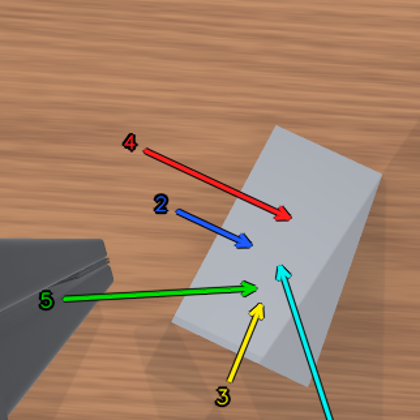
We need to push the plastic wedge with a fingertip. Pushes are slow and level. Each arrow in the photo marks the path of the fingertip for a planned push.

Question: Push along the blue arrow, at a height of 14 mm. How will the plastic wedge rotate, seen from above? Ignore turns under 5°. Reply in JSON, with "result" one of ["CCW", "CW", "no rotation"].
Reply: {"result": "no rotation"}
